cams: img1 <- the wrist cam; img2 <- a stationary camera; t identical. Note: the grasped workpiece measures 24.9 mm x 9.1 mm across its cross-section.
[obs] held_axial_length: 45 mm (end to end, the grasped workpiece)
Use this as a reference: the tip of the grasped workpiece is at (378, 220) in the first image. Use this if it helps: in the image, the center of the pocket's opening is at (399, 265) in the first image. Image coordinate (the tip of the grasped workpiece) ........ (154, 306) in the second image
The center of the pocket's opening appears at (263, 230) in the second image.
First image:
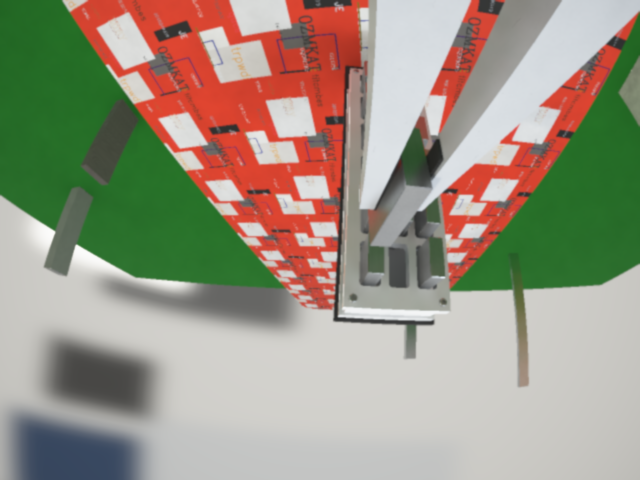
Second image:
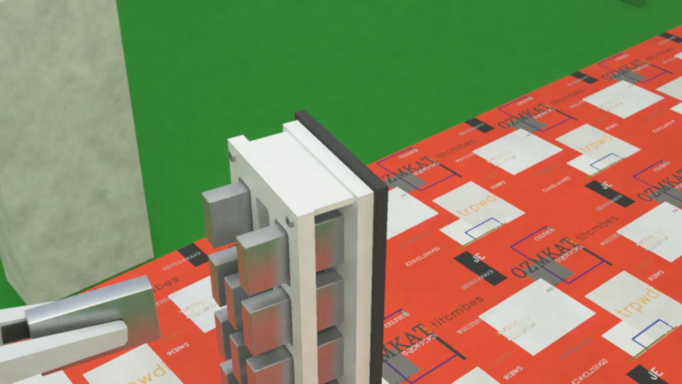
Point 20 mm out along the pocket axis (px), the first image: (408, 253)
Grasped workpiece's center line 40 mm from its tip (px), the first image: (408, 164)
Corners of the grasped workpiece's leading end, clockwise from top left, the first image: (366, 194), (386, 196), (390, 247), (369, 246)
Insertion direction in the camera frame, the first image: [-0.03, 0.40, 0.92]
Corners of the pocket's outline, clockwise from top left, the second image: (255, 194), (268, 210), (271, 265), (258, 249)
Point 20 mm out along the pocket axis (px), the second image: (220, 244)
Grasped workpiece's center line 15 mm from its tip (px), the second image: (115, 318)
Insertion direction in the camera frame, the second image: [0.87, -0.27, 0.41]
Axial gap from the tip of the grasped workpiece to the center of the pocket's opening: 58.1 mm
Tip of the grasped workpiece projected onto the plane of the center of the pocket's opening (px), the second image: (290, 260)
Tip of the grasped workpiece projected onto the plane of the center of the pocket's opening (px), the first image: (358, 264)
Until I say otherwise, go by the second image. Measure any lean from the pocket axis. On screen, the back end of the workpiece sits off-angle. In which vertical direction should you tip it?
Down
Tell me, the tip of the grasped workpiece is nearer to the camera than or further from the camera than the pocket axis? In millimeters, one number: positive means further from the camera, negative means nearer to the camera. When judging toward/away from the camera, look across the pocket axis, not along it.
-20.2
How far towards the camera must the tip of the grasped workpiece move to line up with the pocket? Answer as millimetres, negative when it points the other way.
-20.2
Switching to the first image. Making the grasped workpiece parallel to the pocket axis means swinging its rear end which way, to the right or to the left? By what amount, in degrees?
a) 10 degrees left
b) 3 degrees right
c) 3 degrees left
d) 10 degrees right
c
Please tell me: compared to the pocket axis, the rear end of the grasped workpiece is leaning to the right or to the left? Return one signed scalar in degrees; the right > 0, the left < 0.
3
